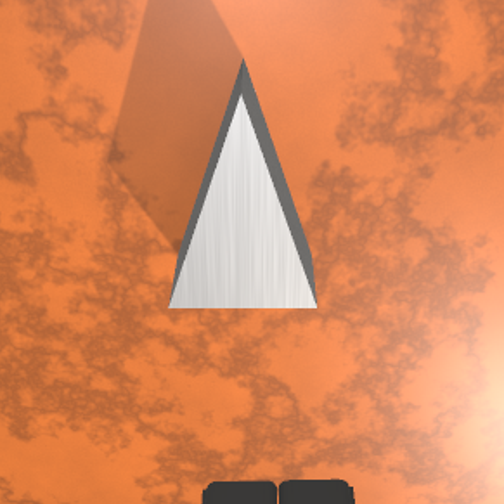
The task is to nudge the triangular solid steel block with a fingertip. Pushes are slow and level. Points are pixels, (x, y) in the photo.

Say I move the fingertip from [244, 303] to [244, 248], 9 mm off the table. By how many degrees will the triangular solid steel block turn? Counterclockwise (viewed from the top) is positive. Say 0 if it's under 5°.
0

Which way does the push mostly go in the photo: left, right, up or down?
up
